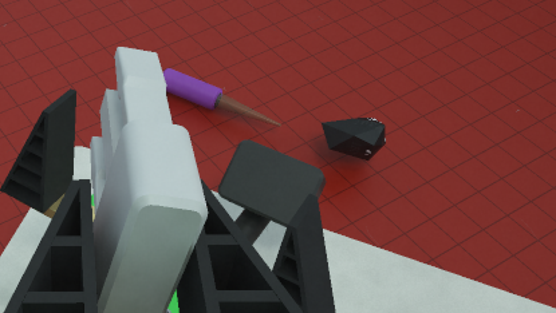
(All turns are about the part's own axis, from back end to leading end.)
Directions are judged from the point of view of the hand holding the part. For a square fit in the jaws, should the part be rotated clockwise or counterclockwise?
Counterclockwise
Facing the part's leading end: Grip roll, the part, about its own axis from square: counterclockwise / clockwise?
Counterclockwise
